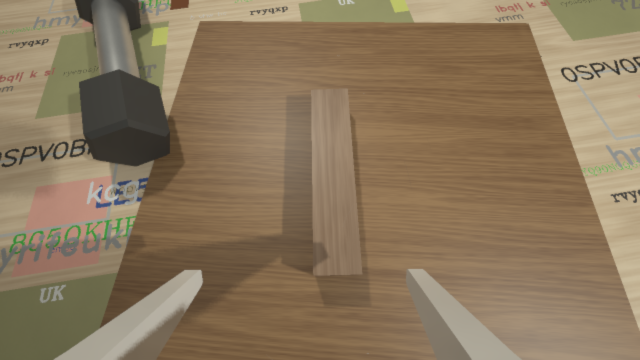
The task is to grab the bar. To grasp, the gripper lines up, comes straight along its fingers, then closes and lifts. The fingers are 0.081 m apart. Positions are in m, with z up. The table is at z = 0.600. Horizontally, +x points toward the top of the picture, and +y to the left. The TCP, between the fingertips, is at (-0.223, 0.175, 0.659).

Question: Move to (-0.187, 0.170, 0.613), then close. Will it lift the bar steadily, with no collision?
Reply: Yes

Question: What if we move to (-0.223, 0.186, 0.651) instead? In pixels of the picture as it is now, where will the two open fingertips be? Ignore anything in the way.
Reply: (185, 276) and (374, 275)

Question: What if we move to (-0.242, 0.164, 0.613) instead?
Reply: (254, 316) and (406, 316)
